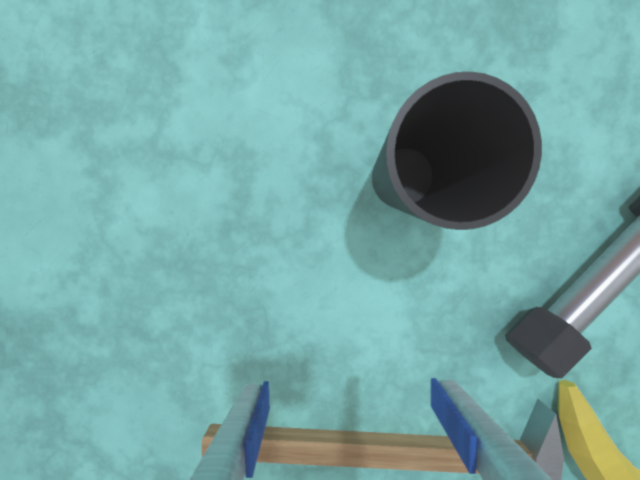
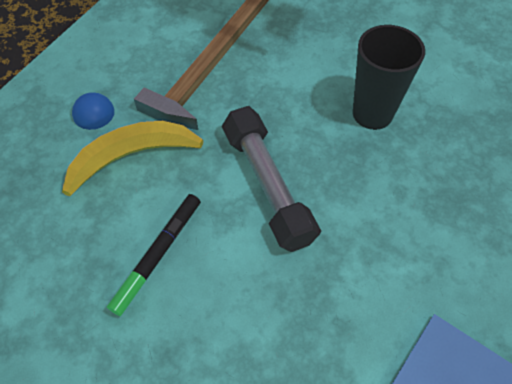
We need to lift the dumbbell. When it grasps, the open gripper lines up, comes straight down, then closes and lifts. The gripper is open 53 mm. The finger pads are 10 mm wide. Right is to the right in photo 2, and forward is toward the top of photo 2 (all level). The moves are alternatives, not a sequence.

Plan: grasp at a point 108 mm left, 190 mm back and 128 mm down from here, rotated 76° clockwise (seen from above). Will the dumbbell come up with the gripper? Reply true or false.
false

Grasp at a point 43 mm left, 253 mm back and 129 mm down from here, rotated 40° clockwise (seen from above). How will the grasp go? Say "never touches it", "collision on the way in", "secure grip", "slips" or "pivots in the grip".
pivots in the grip

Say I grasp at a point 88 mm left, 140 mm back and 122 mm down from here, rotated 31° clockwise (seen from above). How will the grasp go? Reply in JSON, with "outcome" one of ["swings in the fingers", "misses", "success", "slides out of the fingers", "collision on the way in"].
{"outcome": "slides out of the fingers"}

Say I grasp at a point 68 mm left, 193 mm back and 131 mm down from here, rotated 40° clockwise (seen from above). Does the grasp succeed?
Yes
